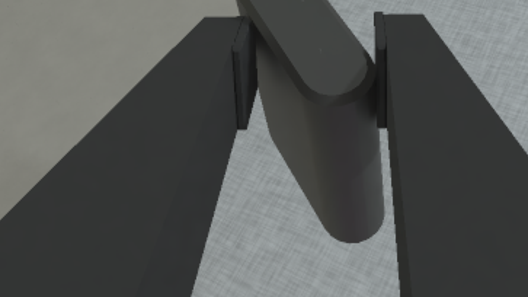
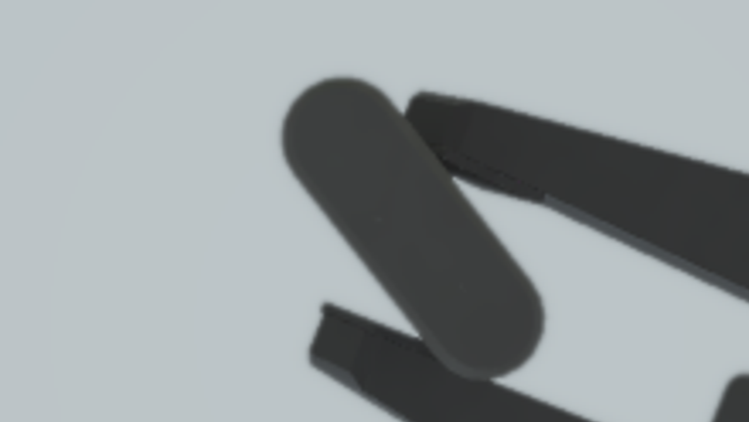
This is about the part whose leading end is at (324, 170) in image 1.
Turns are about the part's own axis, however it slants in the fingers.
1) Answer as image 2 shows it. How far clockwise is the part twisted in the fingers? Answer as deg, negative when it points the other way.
30

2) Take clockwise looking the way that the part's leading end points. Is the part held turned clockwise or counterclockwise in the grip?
Counterclockwise

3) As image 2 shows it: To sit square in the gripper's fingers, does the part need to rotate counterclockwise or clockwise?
Counterclockwise
